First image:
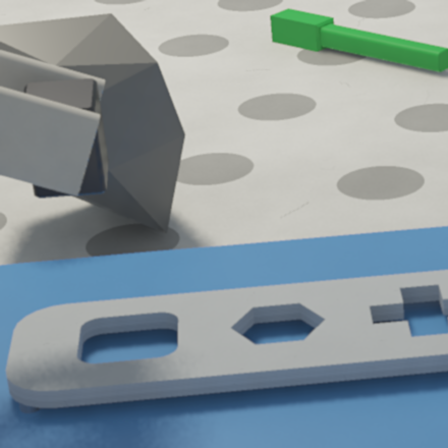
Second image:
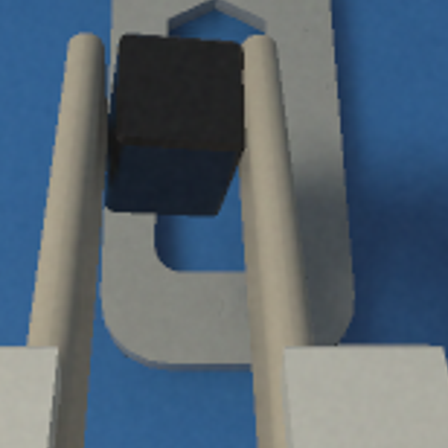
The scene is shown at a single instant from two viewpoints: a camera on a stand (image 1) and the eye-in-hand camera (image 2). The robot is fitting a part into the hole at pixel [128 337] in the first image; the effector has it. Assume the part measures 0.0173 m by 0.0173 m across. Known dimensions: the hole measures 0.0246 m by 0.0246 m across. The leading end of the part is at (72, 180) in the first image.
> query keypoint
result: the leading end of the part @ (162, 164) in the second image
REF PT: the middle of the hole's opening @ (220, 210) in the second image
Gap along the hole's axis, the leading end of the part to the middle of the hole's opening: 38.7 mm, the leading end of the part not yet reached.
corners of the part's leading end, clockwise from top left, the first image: (41, 167), (105, 162), (103, 193), (37, 198)
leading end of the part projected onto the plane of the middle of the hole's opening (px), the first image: (92, 321)
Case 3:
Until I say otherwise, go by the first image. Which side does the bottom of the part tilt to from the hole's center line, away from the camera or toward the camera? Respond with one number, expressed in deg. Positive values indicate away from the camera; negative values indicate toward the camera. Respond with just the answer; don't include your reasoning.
7
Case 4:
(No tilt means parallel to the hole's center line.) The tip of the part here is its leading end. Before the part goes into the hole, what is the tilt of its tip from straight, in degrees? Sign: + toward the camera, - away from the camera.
-7°
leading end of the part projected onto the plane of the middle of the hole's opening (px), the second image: (163, 257)
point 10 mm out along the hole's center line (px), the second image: (222, 187)
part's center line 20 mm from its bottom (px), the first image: (60, 106)
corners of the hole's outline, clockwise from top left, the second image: (155, 151), (282, 152), (288, 272), (154, 272)
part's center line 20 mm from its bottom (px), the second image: (179, 99)
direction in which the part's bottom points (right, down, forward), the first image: [0.03, 0.83, 0.55]
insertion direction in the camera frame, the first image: [0.05, 0.89, 0.45]
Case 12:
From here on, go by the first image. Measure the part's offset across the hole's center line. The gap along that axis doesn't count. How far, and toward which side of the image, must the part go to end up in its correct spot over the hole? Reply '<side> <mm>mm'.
right 8mm
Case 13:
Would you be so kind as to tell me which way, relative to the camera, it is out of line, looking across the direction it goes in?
Away from the camera
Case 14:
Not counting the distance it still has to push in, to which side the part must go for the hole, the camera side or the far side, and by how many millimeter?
To the camera side, 12 mm.
